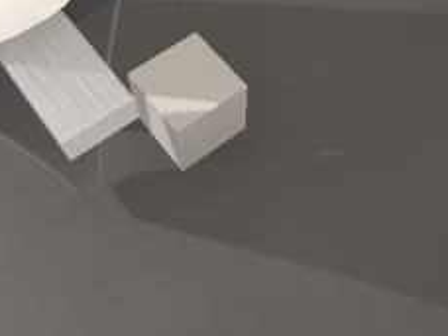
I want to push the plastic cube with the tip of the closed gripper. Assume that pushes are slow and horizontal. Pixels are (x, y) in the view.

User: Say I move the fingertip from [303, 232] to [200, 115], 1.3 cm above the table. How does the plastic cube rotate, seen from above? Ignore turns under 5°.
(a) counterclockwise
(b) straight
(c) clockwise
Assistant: b
